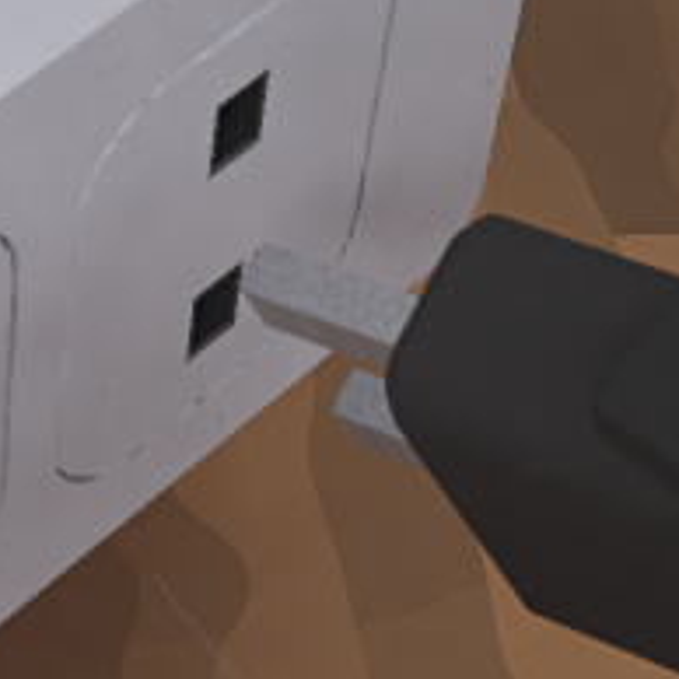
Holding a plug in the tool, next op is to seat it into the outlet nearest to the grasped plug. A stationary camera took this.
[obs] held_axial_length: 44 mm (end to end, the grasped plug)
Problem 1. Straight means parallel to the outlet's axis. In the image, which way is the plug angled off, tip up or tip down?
Tip down

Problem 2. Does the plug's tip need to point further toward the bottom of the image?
No

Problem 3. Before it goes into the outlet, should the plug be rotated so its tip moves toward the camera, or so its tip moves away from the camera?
It should be rotated so its tip moves toward the camera.

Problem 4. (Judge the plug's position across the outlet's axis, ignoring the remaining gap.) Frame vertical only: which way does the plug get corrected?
Toward the top

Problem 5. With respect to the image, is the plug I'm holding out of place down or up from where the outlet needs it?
down

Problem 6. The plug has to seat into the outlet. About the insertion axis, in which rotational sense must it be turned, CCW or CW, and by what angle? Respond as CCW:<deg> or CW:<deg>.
CW:24.4
